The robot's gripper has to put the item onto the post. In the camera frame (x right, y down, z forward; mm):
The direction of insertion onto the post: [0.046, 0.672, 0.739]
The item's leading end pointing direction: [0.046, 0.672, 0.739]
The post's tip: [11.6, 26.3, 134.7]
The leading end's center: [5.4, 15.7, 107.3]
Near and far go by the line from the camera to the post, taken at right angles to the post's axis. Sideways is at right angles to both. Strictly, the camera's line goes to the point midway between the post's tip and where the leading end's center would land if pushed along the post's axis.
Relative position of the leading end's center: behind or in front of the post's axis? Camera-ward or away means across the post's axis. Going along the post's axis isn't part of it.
in front
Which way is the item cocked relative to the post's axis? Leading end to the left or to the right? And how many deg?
0°
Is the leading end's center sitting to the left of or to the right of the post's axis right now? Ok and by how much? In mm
4.4 mm left
